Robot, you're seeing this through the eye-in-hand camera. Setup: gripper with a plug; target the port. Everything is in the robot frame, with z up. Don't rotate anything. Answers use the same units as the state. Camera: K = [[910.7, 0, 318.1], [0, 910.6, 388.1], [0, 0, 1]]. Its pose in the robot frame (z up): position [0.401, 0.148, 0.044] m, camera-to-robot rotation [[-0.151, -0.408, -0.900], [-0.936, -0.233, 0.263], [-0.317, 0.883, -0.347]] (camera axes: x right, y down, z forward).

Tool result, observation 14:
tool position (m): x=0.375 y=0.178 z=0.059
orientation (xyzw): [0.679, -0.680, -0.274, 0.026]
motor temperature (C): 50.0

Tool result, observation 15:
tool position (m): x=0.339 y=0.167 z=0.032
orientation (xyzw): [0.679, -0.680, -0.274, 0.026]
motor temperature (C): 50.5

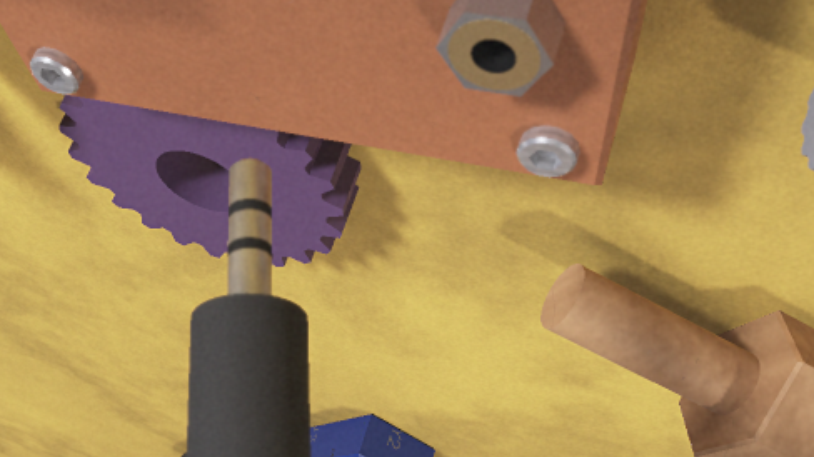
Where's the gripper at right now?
x=0.339 y=0.167 z=0.032

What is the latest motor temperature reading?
50.5 C

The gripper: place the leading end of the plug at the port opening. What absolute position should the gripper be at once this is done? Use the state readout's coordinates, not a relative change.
x=0.341 y=0.150 z=0.019

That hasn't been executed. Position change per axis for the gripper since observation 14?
x=-0.036 y=-0.011 z=-0.027
